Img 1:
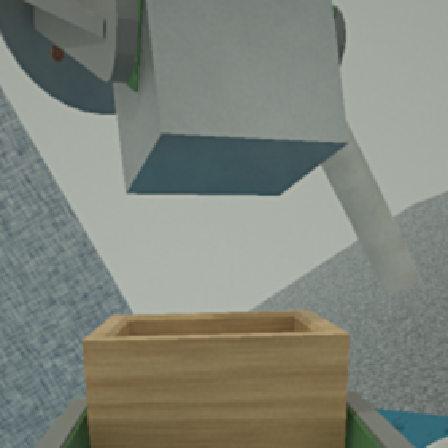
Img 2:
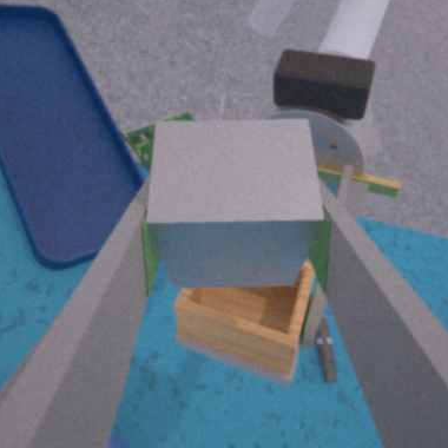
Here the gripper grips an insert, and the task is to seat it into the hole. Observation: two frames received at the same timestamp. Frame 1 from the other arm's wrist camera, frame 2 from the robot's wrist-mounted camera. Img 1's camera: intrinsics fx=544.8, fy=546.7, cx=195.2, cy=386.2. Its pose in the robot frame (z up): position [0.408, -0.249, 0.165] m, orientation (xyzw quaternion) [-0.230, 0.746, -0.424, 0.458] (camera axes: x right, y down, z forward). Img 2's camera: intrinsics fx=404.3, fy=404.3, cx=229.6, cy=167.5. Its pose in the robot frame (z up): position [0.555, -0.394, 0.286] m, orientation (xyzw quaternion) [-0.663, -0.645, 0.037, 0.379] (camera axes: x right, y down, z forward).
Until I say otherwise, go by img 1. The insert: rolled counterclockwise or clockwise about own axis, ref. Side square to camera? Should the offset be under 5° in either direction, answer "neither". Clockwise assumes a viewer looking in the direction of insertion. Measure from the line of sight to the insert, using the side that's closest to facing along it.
counterclockwise
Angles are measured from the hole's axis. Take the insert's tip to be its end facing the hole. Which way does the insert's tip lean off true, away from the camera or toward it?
Toward
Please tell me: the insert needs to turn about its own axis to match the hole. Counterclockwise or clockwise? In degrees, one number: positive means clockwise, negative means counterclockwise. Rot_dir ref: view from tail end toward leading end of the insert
21
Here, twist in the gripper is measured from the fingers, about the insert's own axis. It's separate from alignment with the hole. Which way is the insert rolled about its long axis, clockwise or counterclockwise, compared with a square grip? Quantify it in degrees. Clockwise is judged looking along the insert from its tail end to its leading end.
0°
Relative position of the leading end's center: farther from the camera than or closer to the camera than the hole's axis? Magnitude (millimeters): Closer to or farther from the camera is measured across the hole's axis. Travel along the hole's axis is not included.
6.8 mm farther
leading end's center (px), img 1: [230, 169]
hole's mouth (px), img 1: [212, 323]
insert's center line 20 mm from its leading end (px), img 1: [219, 75]
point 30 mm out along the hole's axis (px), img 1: [209, 171]
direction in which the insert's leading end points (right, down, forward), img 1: [0.12, 0.99, 0.00]
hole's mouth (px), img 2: [248, 283]
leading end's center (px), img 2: [232, 245]
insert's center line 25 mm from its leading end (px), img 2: [233, 213]
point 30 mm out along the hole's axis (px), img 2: [251, 236]
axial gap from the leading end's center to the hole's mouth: 31.1 mm
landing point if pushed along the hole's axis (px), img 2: [232, 294]
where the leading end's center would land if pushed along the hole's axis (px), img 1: [232, 318]
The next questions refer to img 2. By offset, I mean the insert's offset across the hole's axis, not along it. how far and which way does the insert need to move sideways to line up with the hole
6.3 mm right
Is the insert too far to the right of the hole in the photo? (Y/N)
N
